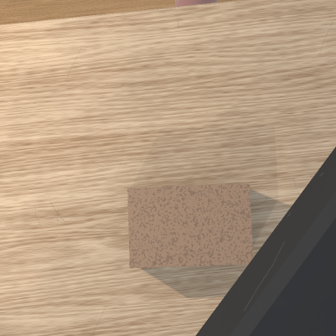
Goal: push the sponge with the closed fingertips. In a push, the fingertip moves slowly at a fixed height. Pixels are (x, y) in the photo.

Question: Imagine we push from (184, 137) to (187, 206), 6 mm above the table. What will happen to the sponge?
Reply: It slides along with almost no turn.
